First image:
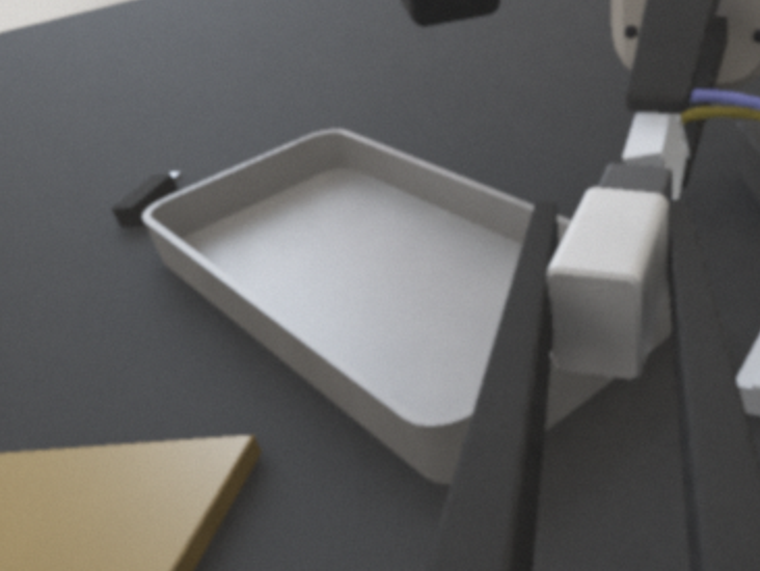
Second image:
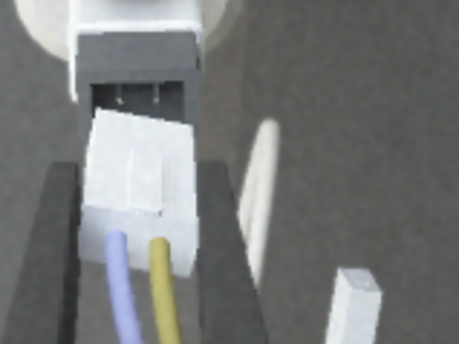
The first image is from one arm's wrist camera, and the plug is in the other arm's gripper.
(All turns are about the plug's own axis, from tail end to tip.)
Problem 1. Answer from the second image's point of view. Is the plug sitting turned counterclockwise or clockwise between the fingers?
Clockwise
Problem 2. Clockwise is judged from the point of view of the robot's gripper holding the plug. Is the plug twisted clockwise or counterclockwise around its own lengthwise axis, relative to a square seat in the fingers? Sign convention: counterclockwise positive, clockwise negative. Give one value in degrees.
-13
